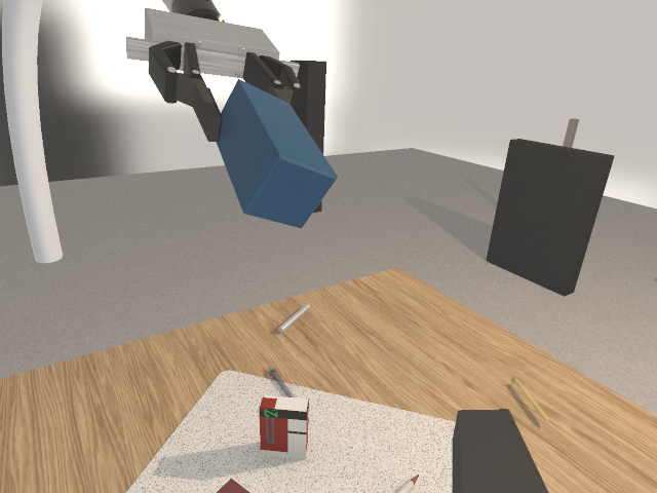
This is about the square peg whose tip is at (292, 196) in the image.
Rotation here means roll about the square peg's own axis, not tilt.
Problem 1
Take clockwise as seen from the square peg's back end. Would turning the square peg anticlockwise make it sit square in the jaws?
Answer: no
